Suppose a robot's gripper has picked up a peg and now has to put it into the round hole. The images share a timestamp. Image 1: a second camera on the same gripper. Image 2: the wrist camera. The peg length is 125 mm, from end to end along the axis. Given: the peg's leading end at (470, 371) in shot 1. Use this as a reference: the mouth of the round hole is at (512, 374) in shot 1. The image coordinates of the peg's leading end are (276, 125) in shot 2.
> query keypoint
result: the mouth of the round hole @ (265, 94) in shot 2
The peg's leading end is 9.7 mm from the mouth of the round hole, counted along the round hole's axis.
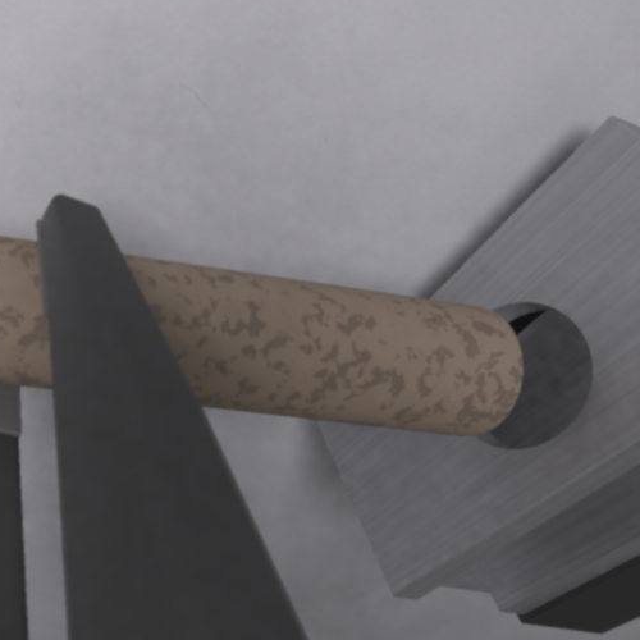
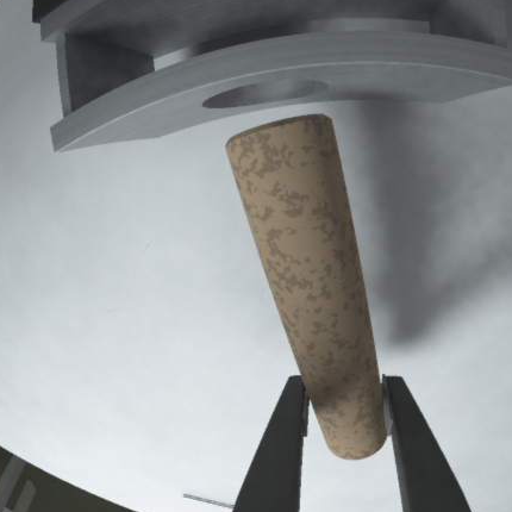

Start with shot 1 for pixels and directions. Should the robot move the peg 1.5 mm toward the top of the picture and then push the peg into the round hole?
No. Swing the peg's tail end 6° toward the top of the picture and 5° to the near side, pivoting on its tip. Then make that move, and guide it straight in.
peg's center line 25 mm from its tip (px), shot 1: (367, 357)
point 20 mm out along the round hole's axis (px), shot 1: (439, 356)
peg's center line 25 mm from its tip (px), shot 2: (298, 208)
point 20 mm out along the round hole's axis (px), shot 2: (273, 162)
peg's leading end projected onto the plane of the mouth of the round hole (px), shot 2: (272, 93)
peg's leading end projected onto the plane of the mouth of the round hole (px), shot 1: (505, 379)
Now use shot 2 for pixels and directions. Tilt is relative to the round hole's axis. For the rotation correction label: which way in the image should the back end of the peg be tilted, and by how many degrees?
Left, 7°
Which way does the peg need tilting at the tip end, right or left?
Right
